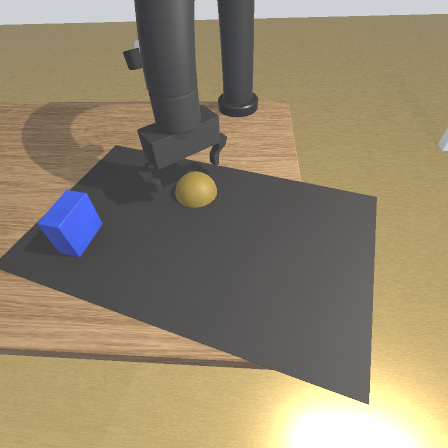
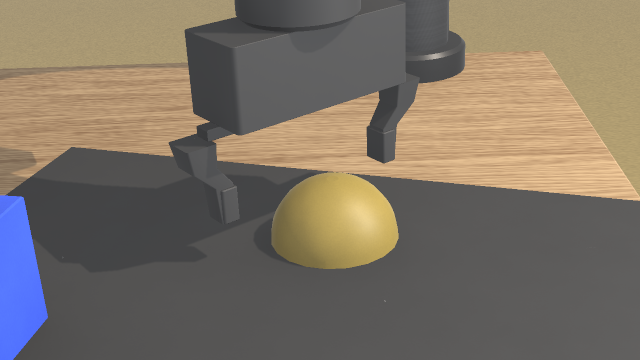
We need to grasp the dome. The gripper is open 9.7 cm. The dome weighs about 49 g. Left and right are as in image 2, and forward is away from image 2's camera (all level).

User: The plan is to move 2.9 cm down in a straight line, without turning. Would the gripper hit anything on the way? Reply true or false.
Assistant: true
